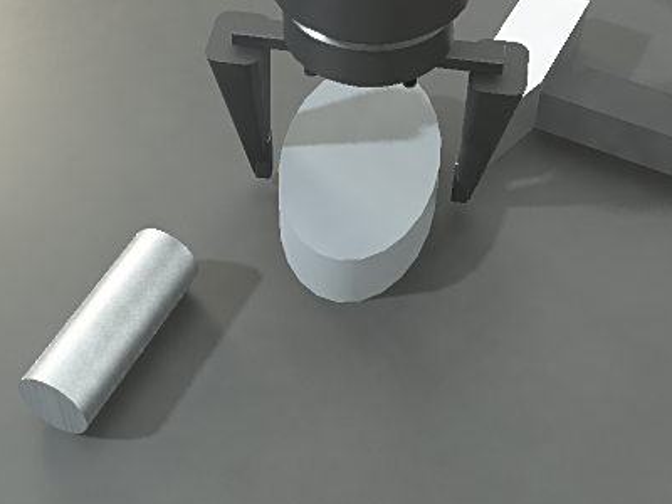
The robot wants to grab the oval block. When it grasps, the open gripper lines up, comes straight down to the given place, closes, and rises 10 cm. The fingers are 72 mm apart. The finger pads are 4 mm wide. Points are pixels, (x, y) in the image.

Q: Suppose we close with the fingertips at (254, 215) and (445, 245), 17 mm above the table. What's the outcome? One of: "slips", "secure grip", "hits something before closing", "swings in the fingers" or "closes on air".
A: secure grip
